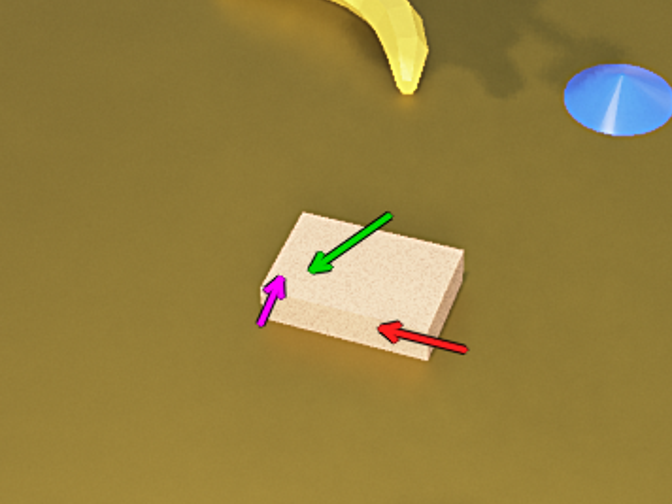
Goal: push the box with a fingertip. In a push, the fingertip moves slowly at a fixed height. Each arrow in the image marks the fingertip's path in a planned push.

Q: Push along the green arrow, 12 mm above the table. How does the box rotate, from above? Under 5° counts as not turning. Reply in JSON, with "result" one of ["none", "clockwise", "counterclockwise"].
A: {"result": "counterclockwise"}
